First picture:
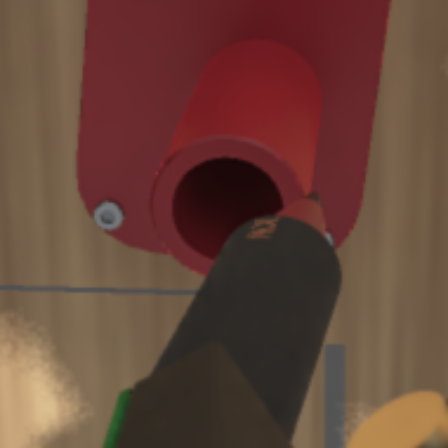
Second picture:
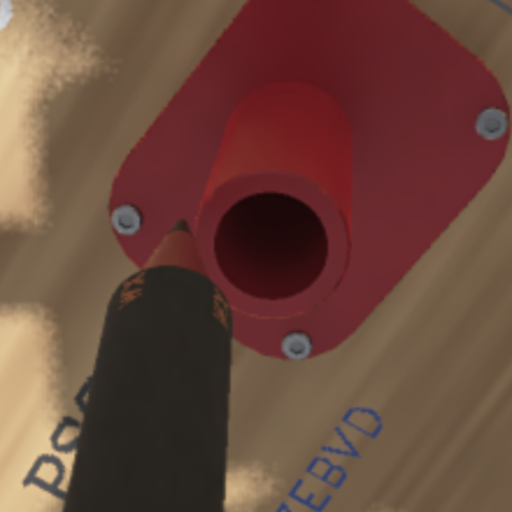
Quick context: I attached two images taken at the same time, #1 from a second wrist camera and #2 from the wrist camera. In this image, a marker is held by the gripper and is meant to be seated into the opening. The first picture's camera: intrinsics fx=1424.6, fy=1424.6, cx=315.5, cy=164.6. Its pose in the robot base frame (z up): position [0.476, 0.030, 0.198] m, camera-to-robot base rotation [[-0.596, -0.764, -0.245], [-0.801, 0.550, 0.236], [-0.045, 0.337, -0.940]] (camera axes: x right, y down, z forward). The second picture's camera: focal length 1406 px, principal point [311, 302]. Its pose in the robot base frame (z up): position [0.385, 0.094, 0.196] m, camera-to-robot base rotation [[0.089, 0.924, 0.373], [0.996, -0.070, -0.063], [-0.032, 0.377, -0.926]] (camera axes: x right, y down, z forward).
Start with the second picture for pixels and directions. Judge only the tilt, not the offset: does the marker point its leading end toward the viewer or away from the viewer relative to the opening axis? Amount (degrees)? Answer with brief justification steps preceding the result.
If it were straight, the marker would be seen about 20° from end-on
It's seen about 24° from end-on
Its tail end leans 24 - 20 = 4° away from the viewer, so its leading end points toward the viewer
Answer: Toward, 4°
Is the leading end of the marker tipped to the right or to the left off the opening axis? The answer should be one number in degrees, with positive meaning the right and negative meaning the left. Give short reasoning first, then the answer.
Leading end at [182, 224]
50 mm back along its center line: [149, 473]
If it were straight, that would be at [108, 429]
The difference has a component of 50.9 px to the right
At about 12.59 px/mm, that's 50.9 / 12.59 = 4.0 mm
Its tail end leans asin(4.0 / 50) = 5° that way, so its leading end points to the left
Answer: -5
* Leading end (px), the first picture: [313, 196]
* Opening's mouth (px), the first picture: [227, 210]
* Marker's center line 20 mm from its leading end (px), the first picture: [285, 260]
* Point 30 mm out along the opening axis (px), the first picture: [195, 325]
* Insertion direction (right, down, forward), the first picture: [0.05, -0.34, 0.94]
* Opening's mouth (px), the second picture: [271, 246]
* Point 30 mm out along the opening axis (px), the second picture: [252, 355]
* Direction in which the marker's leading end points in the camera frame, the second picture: [-0.03, -0.45, 0.89]
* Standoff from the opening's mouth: 1.6 mm
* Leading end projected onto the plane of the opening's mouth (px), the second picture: [183, 219]
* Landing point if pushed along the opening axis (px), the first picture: [314, 191]
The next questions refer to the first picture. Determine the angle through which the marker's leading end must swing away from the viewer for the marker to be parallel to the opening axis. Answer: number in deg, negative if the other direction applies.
-1
